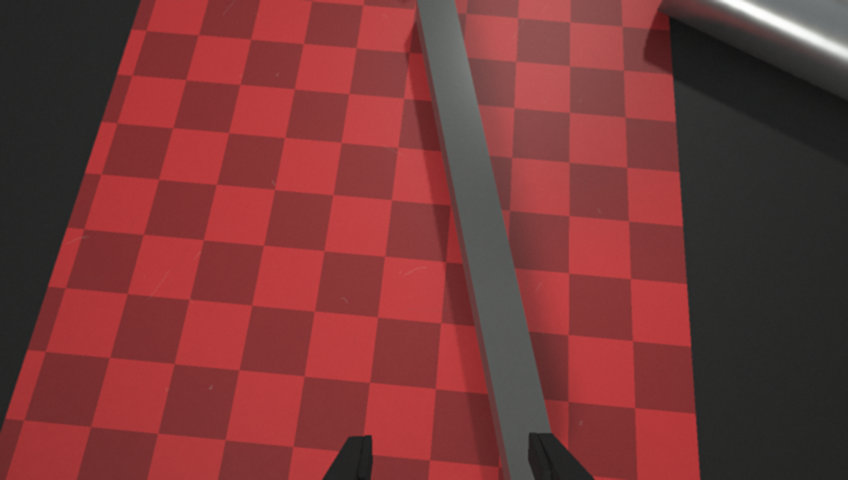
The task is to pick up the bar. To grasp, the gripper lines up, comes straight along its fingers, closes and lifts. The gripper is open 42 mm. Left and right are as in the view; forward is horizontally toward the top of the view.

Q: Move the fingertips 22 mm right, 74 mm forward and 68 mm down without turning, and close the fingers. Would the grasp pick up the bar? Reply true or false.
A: false
